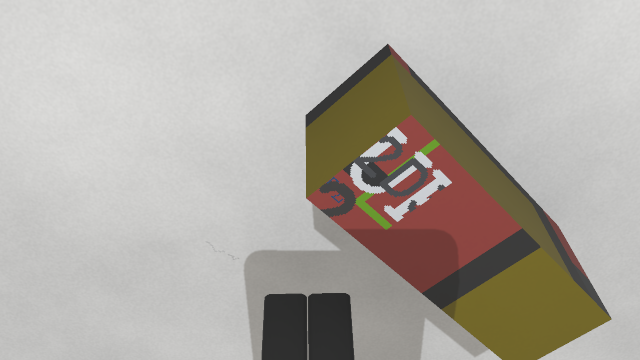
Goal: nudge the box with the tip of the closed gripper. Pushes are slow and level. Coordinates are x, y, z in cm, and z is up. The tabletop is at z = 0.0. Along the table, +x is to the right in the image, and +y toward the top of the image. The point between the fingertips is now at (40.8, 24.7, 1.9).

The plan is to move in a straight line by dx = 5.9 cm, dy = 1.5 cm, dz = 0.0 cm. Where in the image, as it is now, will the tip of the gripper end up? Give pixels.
(584, 255)

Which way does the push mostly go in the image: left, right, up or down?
right

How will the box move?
It slides, and turns counterclockwise by about 45° (seen from above).
